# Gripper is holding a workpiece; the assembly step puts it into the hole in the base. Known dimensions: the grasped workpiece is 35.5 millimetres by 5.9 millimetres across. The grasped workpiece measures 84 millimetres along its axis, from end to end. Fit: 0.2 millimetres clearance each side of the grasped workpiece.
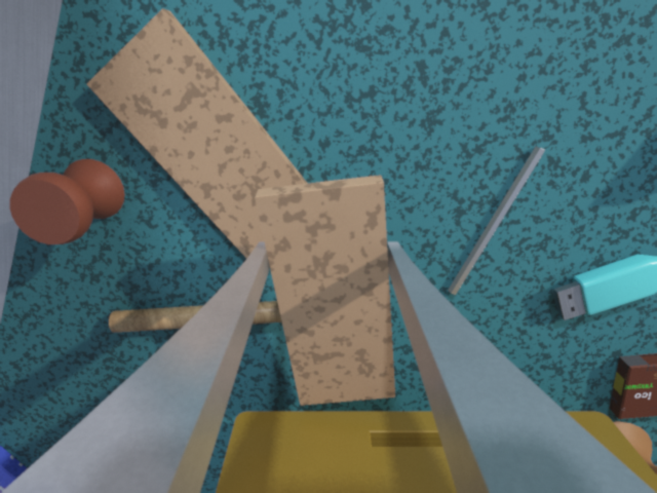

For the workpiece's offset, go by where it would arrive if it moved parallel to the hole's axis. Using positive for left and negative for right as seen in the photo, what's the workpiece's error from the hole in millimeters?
+27.7 mm
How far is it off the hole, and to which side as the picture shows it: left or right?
27.7 mm to the left
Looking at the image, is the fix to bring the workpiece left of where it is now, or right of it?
The fix is to bring it right.
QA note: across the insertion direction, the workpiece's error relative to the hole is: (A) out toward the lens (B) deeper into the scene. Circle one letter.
B
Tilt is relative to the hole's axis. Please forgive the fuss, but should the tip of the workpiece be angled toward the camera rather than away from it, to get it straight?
Yes
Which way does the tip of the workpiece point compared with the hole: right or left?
Right
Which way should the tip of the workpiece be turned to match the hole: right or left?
Left
